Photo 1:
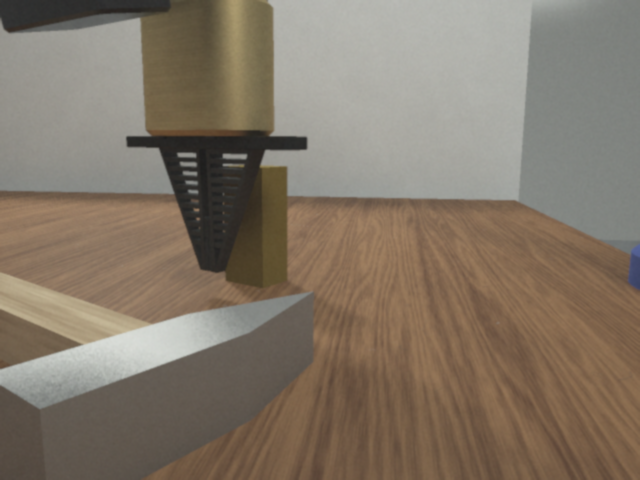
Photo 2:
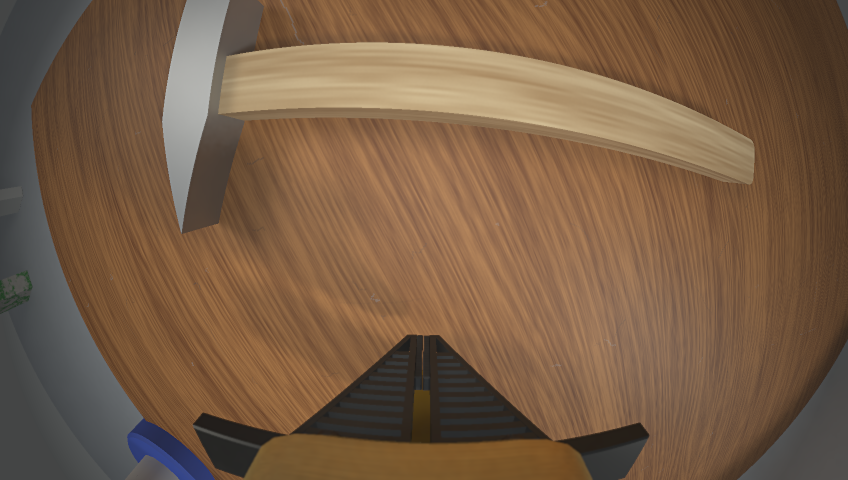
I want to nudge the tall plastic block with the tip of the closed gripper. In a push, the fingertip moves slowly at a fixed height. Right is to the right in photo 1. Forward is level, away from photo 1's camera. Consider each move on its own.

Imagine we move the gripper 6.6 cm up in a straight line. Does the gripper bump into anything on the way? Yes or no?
No

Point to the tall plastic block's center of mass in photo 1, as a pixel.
(255, 224)

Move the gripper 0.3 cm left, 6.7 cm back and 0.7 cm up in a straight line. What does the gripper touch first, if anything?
Nothing

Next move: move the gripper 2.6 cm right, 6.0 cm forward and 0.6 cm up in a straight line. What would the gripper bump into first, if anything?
The tall plastic block

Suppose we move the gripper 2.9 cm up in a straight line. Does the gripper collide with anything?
No.
